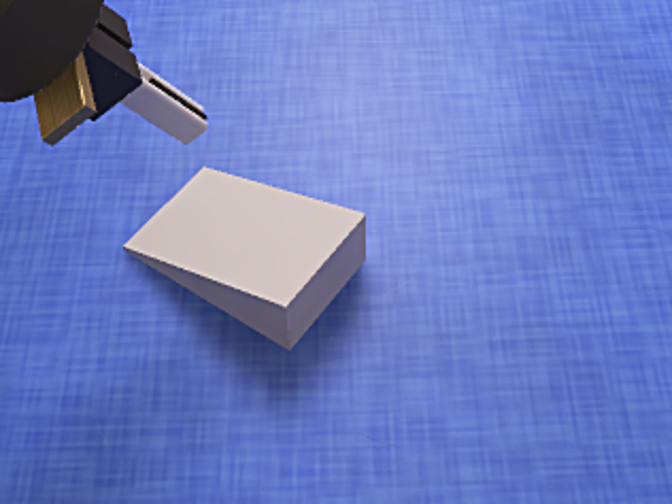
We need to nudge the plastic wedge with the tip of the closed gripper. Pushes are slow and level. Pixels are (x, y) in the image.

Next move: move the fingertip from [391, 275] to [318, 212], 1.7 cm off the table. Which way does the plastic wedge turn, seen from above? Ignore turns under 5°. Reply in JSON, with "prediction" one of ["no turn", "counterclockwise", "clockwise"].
{"prediction": "counterclockwise"}
